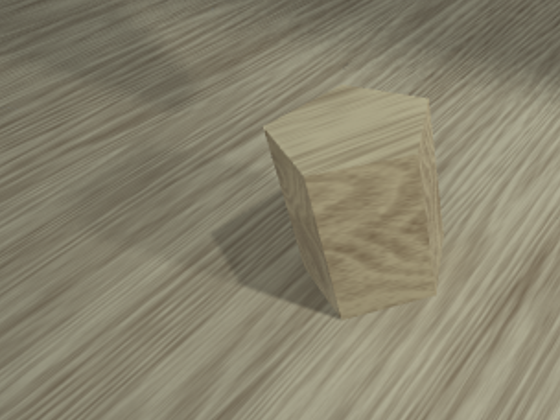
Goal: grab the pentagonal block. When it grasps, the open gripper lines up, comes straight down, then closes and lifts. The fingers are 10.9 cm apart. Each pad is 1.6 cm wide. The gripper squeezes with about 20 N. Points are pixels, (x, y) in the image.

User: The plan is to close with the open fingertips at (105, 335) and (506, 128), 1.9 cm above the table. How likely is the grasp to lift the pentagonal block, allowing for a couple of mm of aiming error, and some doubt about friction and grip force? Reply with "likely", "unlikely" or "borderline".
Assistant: likely
